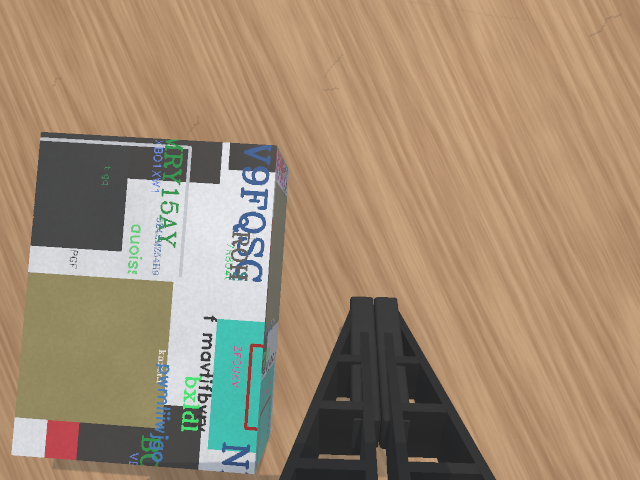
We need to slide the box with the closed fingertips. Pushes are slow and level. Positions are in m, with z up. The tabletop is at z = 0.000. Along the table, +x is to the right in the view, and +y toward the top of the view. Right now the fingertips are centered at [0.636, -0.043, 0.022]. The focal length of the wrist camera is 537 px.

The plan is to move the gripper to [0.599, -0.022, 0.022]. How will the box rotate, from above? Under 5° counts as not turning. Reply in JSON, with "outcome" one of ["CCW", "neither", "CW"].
{"outcome": "CCW"}

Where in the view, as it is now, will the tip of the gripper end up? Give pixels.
[232, 229]

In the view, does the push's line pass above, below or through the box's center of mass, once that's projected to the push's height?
Above it

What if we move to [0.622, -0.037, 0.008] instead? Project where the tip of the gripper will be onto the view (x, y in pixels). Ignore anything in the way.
[323, 286]

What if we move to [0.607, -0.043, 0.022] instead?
[262, 310]

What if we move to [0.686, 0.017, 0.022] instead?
[561, 81]

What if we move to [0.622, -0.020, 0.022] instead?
[320, 221]

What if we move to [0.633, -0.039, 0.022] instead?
[363, 295]
